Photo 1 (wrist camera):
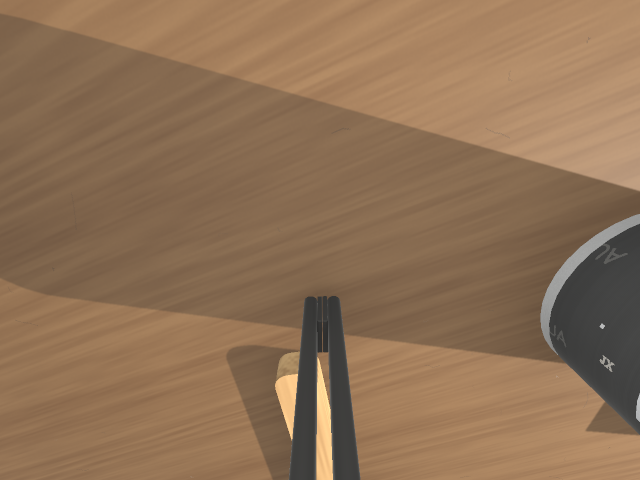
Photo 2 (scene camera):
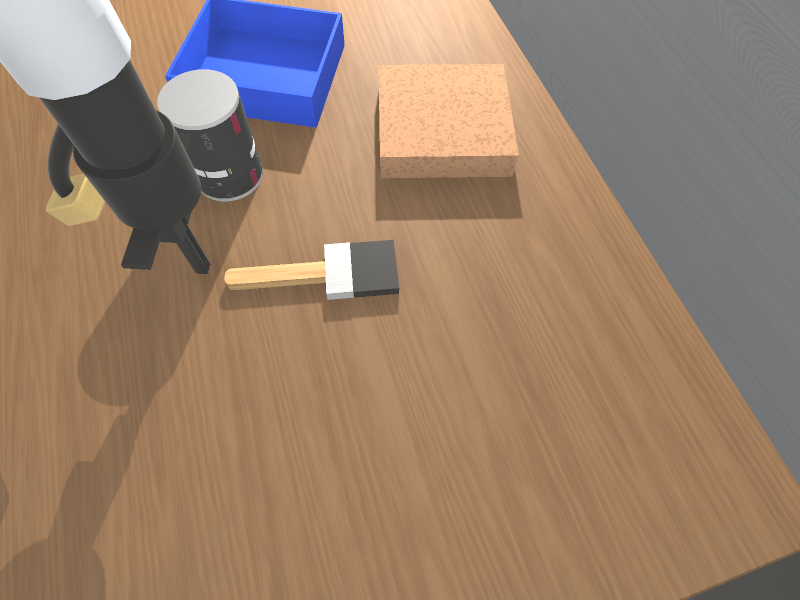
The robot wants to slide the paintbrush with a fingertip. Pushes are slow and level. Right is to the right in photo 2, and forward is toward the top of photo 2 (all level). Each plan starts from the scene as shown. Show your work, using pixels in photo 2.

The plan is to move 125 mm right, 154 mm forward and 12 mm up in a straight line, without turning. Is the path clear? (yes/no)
Path of the gripper's tip: (202, 268) to (335, 144)
Height above the table: 6 mm to 18 mm
After 90 mm, the body of the gripper hits the can at (181, 124).
Answer: no

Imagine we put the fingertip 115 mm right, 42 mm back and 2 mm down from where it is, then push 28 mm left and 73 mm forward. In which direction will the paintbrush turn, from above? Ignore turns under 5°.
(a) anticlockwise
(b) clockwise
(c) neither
Center of mass: (331, 271)
Path: (315, 307) to (292, 243)
Looking along the push, its line passes 27 mm left of the center of mass.
Pushing on the left turns it clockwise.
Answer: b

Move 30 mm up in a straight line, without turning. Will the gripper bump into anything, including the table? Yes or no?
Path of the gripper's tip: (202, 268) to (192, 252)
Height above the table: 6 mm to 37 mm
Nothing is in the way.
Answer: No

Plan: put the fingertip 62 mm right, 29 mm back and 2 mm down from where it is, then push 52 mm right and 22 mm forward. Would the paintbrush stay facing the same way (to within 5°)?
Center of mass: (331, 271)
Path: (261, 295) to (316, 276)
Looking along the push, its line passes 1 mm left of the center of mass.
The fingertip meets that side 73° from head-on, so it slides along it, and the force ends up left of the center of mass.
That turns it clockwise.
Answer: No.

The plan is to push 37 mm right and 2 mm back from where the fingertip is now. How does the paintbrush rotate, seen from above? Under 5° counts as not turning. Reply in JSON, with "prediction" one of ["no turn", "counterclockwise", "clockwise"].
Center of mass: (331, 271)
Path: (202, 268) to (239, 270)
Looking along the push, its line passes 5 mm right of the center of mass.
The fingertip meets that side 47° from head-on, so it slides along it, and the force ends up near the center of mass.
Answer: {"prediction": "no turn"}

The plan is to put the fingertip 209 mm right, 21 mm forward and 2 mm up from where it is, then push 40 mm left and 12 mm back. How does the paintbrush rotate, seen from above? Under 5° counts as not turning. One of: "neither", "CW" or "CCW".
Center of mass: (331, 271)
Path: (410, 251) to (371, 260)
The line of the push goes through the center of mass.
That leaves almost no lever to turn it.
Answer: neither

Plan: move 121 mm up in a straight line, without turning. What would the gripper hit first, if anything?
Path of the gripper's tip: (202, 268) to (155, 191)
Height above the table: 6 mm to 128 mm
Nothing is in the way.
Answer: Nothing

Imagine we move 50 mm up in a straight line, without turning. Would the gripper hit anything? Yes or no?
Path of the gripper's tip: (202, 268) to (185, 240)
Height above the table: 6 mm to 56 mm
Nothing is in the way.
Answer: No
